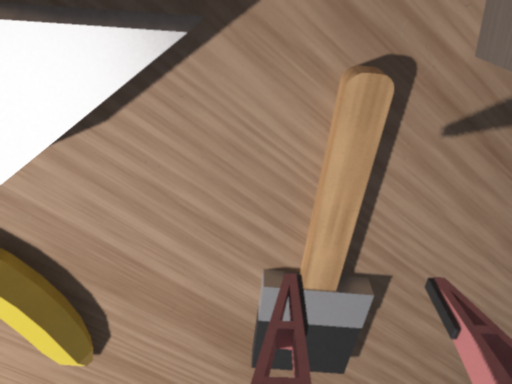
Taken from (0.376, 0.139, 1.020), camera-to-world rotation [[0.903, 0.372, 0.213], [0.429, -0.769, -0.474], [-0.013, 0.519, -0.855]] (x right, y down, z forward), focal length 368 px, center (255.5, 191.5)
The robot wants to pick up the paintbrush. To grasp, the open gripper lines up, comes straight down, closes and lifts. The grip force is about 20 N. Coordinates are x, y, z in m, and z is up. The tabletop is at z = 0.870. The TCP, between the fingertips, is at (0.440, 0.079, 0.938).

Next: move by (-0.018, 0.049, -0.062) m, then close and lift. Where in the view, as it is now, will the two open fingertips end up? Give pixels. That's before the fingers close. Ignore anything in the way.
(307, 60) and (408, 63)

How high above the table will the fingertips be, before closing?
0.006 m

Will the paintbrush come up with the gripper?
No.

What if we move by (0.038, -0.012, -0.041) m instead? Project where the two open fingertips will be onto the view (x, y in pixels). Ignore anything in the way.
(355, 256) and (442, 259)

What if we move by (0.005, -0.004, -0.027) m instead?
(301, 237) and (402, 239)

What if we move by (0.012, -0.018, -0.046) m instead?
(296, 240) and (382, 242)

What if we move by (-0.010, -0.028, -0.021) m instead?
(239, 278) and (338, 280)

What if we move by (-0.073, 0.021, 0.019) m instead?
(31, 159) and (228, 164)

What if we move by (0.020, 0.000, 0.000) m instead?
(356, 299) and (476, 302)

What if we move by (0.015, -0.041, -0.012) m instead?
(280, 336) and (375, 339)
